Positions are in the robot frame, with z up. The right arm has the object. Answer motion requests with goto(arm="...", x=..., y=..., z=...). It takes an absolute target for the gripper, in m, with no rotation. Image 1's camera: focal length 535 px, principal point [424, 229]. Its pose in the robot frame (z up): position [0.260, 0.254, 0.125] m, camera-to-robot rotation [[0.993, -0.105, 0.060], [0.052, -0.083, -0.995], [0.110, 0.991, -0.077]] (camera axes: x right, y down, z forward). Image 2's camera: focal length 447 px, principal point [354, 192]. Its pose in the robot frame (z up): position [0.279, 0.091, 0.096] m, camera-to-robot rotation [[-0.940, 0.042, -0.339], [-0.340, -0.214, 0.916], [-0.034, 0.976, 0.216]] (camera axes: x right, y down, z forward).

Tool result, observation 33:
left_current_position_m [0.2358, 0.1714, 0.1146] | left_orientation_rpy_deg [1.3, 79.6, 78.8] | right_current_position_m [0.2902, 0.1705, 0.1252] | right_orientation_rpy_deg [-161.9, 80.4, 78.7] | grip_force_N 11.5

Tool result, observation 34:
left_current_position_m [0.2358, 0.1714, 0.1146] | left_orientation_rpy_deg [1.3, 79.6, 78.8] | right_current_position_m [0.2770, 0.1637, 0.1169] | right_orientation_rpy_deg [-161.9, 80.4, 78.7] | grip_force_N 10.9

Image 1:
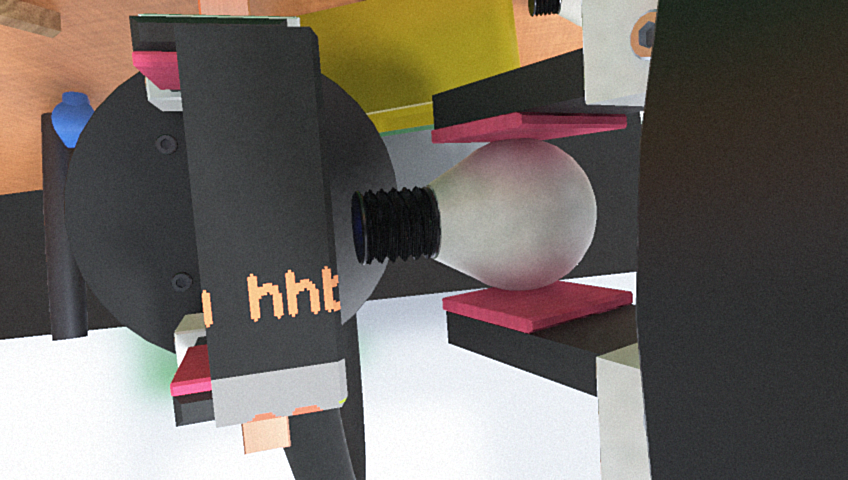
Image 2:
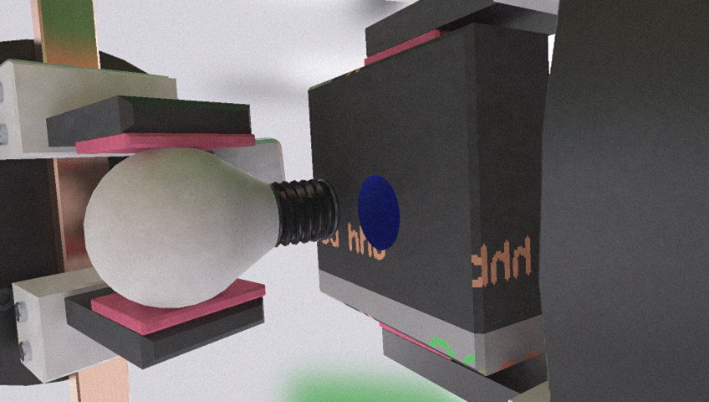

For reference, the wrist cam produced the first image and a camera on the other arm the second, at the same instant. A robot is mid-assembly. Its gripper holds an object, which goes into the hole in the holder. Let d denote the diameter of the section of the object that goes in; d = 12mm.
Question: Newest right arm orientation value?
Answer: [-161.9, 80.4, 78.7]
